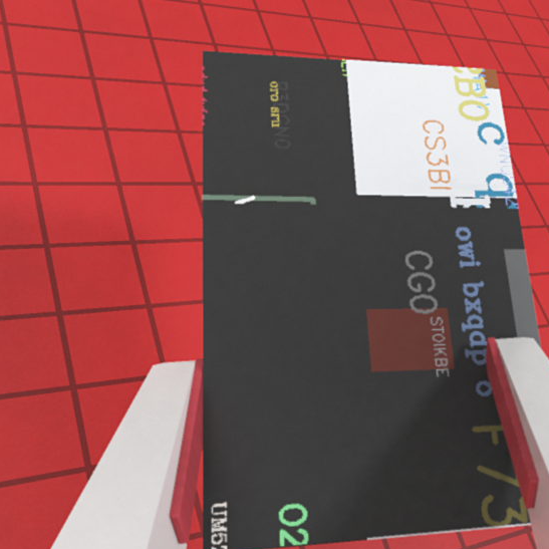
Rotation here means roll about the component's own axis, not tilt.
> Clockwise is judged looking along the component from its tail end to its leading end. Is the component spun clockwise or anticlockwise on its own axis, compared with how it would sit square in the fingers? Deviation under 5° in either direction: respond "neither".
Clockwise

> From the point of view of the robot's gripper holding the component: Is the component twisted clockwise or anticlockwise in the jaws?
Clockwise

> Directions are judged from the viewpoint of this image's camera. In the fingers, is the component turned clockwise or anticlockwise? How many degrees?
7.1° clockwise

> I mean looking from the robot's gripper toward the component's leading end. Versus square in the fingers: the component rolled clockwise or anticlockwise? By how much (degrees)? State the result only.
7.1° clockwise
